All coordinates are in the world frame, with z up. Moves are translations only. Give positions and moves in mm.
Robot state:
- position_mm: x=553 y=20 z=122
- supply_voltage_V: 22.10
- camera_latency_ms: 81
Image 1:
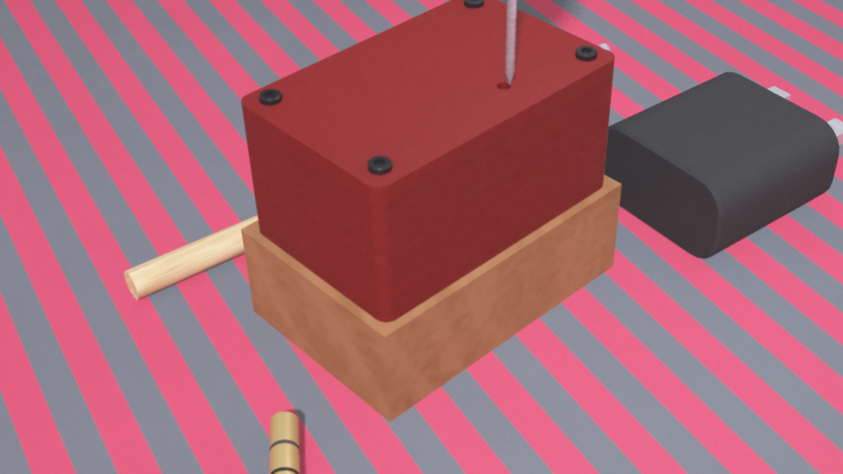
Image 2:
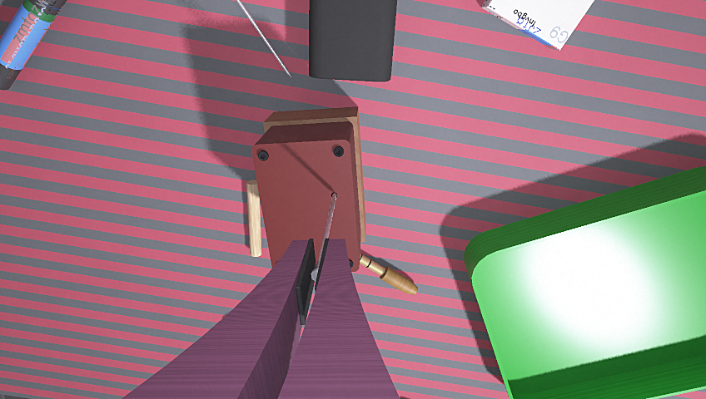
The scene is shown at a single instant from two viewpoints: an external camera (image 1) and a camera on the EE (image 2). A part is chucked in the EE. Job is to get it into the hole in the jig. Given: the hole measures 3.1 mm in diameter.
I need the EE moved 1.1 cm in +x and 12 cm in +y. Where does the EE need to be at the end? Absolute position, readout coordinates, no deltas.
x=564 y=140 z=122
